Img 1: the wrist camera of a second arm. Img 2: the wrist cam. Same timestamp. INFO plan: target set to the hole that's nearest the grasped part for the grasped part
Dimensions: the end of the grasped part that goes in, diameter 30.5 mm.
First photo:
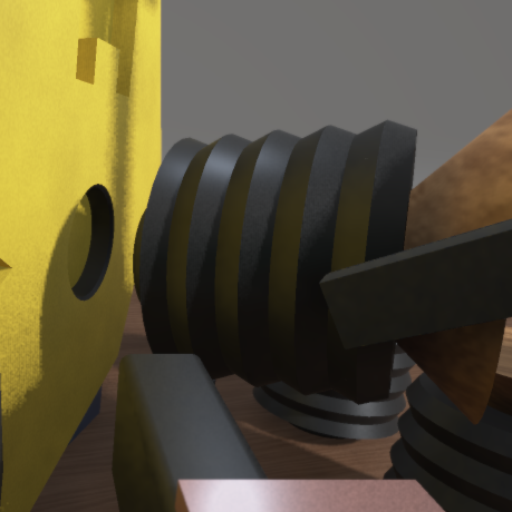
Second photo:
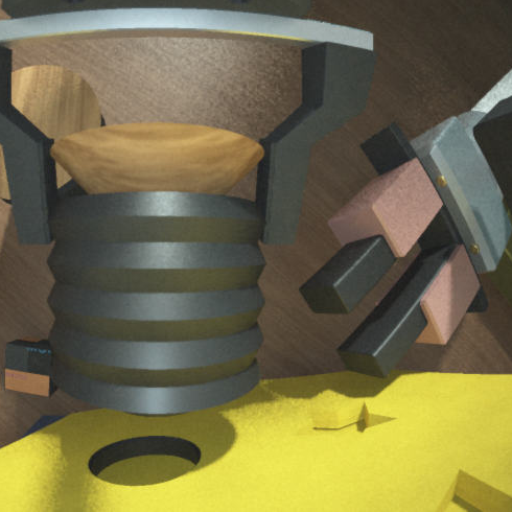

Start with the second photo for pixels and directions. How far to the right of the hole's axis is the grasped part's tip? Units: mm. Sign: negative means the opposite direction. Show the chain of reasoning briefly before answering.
Tip at (155, 394), hole at (144, 457)
Gap along the axis ≈ 20.3 mm
Pushed straight in, it lands at (163, 455)
Its miss has a component of 18.9 px to the right
Scale that way ≈ 3.41 px/mm
Offset = 18.9 / 3.41 = 5.5 mm
So: 5.5

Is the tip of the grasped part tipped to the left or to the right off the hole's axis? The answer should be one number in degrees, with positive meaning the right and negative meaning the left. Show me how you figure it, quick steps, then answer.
Tip at (155, 394)
50 mm back along its center line: (156, 216)
If it were straight, that would be at (136, 220)
The difference has a component of 18.9 px to the right
At about 3.62 px/mm, that's 18.9 / 3.62 = 5.2 mm
Its tail end leans asin(5.2 / 50) = 6° that way, so its tip points to the left
So: -6

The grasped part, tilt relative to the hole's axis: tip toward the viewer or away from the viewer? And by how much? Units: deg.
Away, 7°
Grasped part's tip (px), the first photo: (156, 256)
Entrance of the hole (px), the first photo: (92, 243)
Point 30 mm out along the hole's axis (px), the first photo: (199, 257)
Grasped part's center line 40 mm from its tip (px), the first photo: (331, 264)
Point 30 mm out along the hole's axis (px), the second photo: (132, 363)
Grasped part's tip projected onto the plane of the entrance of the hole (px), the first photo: (85, 246)

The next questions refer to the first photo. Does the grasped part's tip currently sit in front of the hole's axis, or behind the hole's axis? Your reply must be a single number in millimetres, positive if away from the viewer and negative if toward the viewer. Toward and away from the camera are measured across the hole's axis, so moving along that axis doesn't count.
-5.4

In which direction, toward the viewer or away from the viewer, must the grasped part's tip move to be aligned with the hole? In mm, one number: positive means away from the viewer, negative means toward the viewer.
5.4
